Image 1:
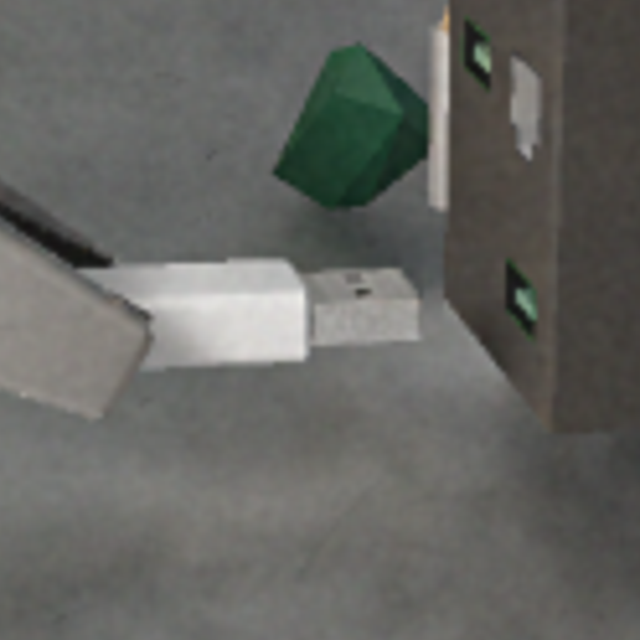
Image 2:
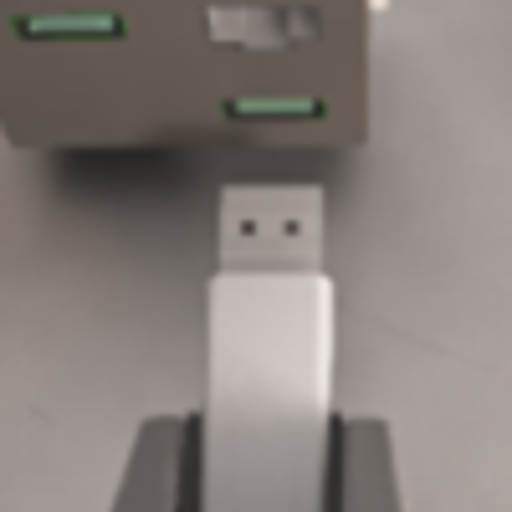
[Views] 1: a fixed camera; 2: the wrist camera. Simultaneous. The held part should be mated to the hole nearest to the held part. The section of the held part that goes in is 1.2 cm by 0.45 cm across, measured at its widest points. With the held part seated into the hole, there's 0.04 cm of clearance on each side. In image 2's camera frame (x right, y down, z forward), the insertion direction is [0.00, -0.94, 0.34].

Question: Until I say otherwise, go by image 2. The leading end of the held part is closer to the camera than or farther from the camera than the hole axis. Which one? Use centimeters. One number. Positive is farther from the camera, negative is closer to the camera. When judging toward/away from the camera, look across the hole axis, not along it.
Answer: 0.0
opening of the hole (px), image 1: [520, 299]
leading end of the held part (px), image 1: [411, 304]
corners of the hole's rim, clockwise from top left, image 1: [507, 258], [535, 291], [534, 340], [505, 306]
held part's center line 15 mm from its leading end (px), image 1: [269, 310]
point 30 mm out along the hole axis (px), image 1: [236, 312]
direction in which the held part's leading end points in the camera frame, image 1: [0.99, -0.05, 0.10]
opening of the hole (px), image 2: [274, 109]
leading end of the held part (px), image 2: [271, 192]
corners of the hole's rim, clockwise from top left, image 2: [222, 100], [323, 99], [324, 118], [225, 119]
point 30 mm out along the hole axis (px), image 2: [268, 334]
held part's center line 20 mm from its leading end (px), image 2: [268, 346]
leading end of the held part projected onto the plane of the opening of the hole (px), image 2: [274, 109]
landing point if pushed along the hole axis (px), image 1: [520, 299]
